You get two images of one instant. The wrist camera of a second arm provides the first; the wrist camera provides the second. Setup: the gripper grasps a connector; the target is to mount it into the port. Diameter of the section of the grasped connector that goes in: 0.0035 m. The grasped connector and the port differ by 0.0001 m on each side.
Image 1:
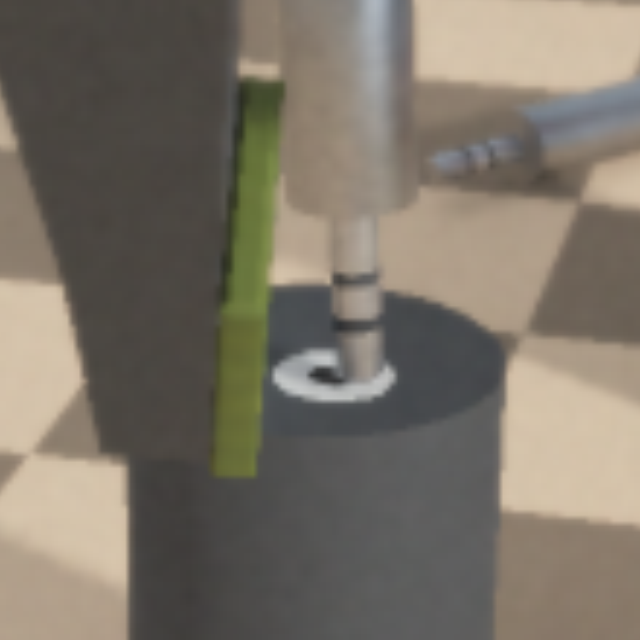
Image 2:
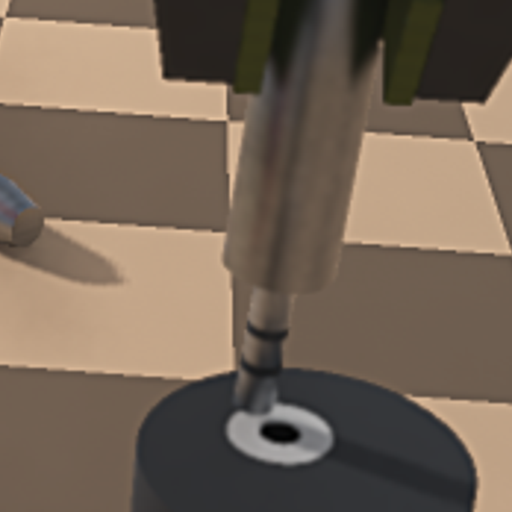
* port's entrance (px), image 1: (333, 375)
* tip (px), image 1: (359, 378)
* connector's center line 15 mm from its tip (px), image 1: (351, 182)
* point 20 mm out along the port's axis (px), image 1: (338, 116)
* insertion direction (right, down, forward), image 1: [-0.02, 0.90, 0.44]
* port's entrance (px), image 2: (280, 433)
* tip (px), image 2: (253, 409)
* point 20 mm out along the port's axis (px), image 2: (304, 222)
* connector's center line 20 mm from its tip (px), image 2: (290, 200)
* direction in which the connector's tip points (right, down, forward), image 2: [-0.14, 0.92, 0.37]
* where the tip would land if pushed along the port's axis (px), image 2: (251, 418)
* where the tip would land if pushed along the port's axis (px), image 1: (359, 390)
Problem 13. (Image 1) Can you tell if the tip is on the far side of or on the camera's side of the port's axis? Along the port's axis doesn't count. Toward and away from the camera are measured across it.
camera's side
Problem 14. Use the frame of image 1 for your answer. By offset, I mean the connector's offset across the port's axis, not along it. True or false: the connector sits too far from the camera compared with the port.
False
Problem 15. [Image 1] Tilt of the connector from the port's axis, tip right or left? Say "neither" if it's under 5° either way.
neither
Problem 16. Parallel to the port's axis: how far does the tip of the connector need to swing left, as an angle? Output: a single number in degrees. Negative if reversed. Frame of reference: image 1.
3
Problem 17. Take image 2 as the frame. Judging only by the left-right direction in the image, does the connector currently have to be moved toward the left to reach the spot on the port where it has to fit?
No
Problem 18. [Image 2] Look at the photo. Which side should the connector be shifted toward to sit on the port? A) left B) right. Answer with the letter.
B
